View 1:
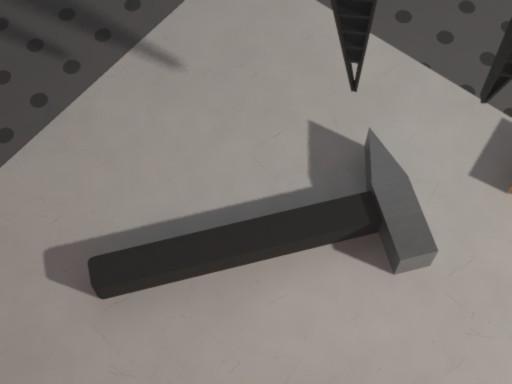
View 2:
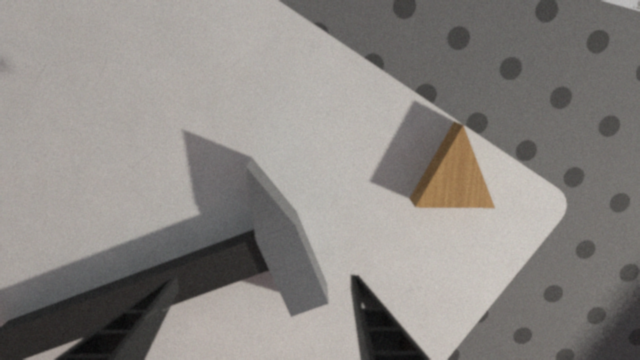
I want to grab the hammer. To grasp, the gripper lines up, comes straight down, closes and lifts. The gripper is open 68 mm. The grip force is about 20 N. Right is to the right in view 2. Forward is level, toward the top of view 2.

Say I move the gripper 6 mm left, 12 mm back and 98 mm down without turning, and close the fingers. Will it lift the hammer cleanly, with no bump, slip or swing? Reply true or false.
true
